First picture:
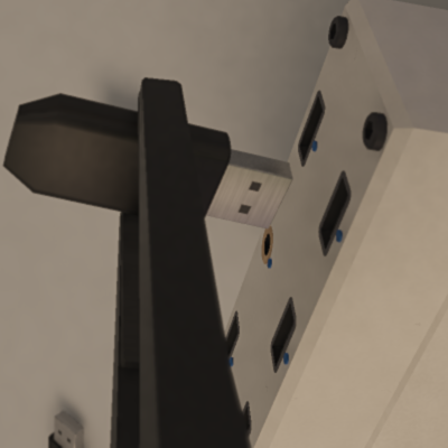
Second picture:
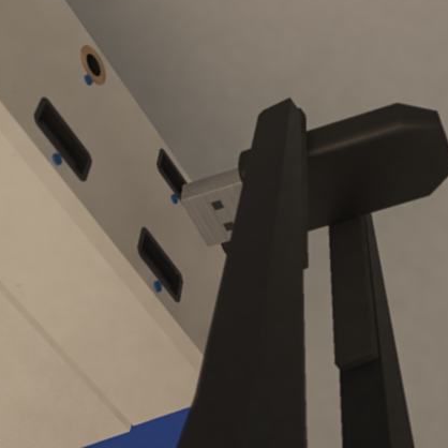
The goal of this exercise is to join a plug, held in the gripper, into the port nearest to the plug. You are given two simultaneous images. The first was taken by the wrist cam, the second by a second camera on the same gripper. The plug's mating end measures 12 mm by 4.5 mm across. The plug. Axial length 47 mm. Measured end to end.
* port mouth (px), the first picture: [334, 213]
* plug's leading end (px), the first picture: [279, 196]
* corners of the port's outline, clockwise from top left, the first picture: [342, 176], [348, 196], [325, 250], [320, 230]
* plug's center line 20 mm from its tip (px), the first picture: [169, 171]
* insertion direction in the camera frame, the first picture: [0.98, 0.17, 0.13]
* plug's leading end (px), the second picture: [195, 216]
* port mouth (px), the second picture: [160, 264]
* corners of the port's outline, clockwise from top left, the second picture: [144, 231], [180, 277], [176, 297], [140, 251]
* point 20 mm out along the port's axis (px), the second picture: [261, 227]
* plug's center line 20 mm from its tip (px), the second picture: [299, 184]
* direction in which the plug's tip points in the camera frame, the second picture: [-0.94, 0.31, 0.14]
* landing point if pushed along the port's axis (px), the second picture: [157, 230]
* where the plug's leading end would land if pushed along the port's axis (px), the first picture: [322, 202]

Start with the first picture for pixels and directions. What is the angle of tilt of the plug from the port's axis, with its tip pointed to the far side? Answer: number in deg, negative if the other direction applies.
3

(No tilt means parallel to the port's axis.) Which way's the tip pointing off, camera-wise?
Away from the camera.

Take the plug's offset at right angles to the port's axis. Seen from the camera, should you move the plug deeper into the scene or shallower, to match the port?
Shallower

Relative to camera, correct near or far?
Near

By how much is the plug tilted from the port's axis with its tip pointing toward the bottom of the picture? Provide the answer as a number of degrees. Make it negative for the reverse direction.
4

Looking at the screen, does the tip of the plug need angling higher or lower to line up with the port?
Higher

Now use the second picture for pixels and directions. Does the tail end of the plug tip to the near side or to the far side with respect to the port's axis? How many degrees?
far side, 3°
